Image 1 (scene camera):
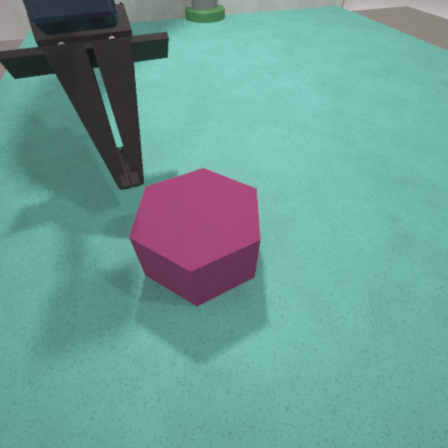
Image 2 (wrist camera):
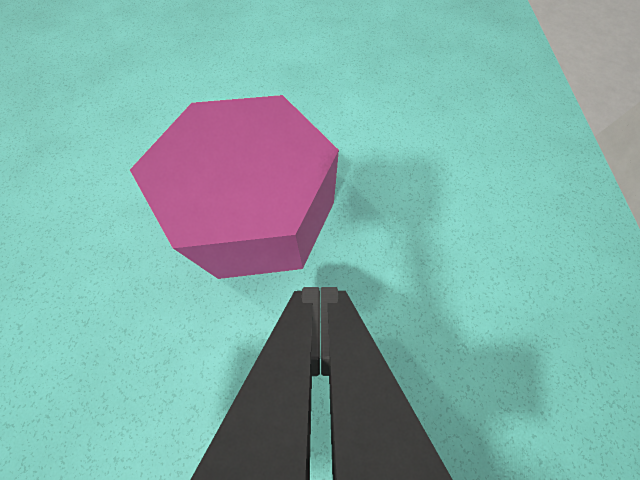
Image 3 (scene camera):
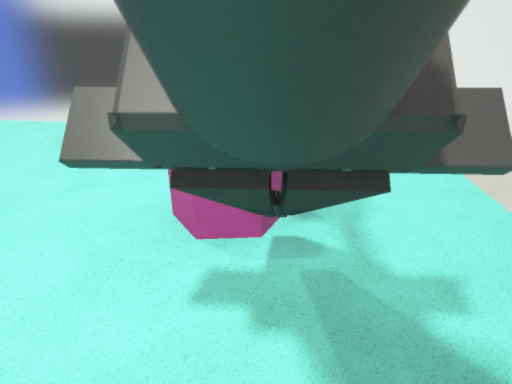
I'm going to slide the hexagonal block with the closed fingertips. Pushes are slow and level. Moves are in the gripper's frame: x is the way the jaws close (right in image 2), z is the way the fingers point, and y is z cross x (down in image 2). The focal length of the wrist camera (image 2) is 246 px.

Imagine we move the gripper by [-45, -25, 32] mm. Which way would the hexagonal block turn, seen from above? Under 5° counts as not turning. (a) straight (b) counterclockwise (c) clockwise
c

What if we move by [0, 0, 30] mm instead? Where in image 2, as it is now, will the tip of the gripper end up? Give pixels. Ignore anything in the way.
[319, 253]

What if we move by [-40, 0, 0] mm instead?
[213, 295]

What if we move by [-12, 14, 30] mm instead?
[296, 277]

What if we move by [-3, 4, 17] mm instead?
[313, 277]

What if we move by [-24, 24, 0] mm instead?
[264, 340]
